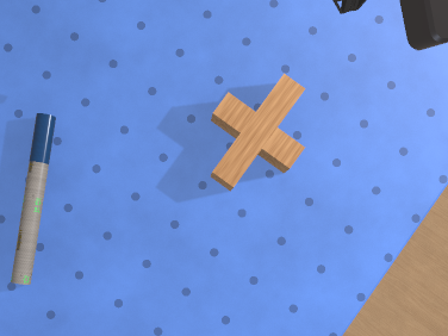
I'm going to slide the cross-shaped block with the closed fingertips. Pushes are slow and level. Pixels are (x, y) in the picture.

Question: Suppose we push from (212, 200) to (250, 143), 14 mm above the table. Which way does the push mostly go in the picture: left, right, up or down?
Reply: up

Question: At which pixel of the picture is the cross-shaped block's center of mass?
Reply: (256, 133)

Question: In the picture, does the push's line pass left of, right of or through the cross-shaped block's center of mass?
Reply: Through it

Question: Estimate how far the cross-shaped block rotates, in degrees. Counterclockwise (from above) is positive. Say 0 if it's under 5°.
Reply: 0
